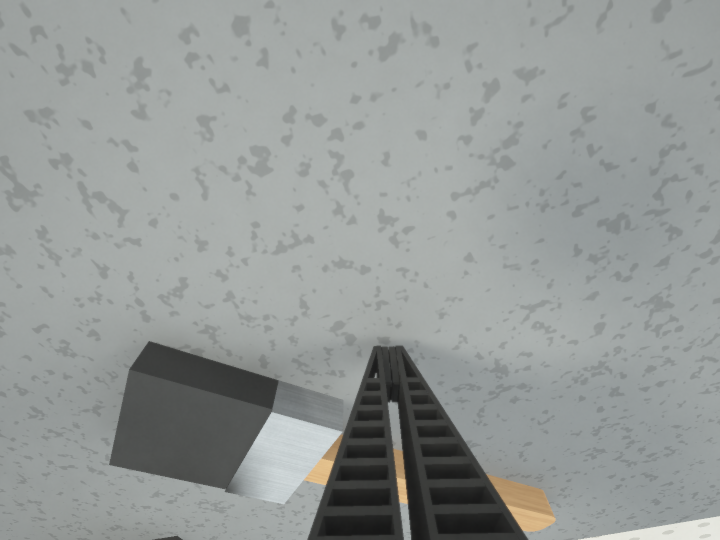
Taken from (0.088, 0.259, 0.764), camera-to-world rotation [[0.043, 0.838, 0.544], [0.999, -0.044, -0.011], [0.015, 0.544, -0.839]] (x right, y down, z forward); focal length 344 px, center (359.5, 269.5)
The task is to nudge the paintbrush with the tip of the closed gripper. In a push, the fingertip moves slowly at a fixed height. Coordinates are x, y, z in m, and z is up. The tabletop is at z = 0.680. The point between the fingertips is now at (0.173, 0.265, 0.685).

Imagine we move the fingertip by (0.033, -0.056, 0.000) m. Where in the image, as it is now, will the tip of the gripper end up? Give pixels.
(240, 422)

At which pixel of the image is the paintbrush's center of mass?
(314, 455)

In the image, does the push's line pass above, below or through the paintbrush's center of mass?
Above it

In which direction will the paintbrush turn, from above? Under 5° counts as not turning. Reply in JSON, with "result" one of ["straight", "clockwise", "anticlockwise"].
{"result": "anticlockwise"}
